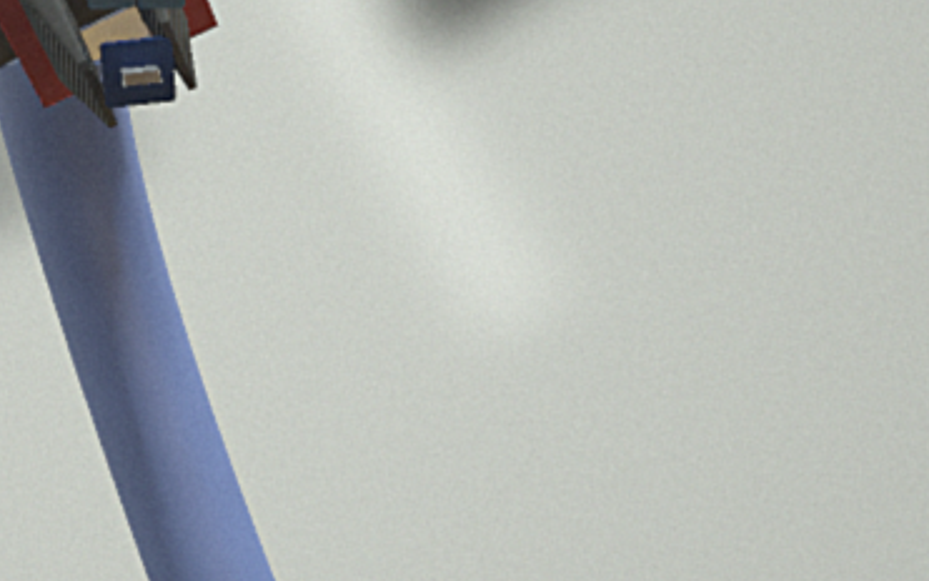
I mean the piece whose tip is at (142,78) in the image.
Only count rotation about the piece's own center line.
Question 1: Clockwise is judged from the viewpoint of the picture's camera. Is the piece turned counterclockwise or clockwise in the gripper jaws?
Clockwise
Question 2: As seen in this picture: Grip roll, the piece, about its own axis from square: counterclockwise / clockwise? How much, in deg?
19° clockwise
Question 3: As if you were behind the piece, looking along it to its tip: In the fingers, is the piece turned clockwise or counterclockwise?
Counterclockwise
